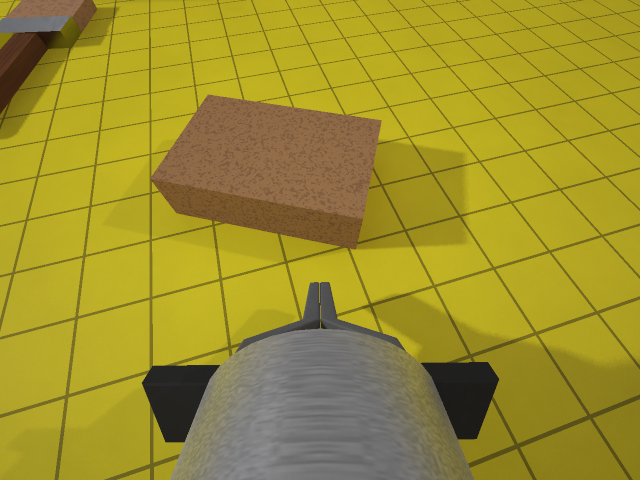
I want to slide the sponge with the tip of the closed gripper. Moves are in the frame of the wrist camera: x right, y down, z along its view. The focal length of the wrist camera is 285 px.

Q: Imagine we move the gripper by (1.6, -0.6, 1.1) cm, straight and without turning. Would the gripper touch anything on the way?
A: No

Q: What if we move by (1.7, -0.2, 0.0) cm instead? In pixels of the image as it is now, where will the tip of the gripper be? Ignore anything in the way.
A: (359, 286)

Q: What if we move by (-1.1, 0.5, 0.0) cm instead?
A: (293, 304)

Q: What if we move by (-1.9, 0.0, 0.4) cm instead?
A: (277, 290)

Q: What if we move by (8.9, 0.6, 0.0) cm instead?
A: (528, 305)

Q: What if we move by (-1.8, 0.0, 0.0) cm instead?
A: (276, 291)
